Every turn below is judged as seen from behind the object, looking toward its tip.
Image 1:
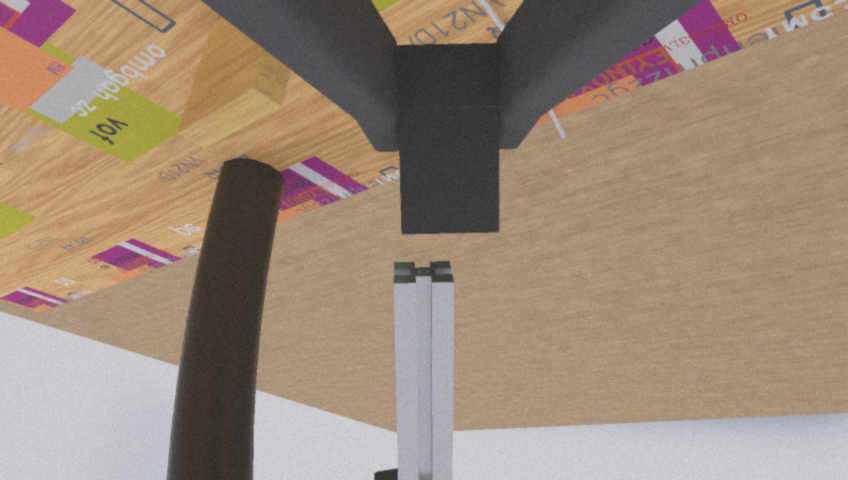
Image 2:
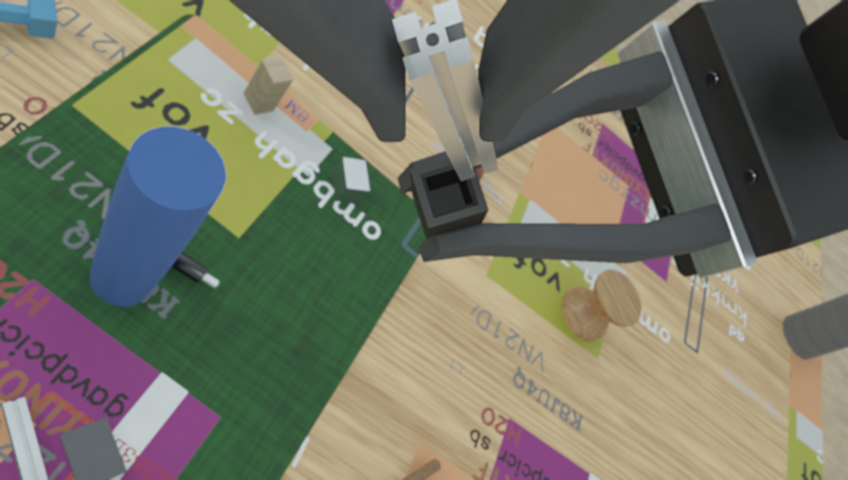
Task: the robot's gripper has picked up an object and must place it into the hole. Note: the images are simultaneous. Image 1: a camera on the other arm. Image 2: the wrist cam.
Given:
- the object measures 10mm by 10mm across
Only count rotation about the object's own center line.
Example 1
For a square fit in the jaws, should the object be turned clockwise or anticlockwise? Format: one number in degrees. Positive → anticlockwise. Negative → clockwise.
-15
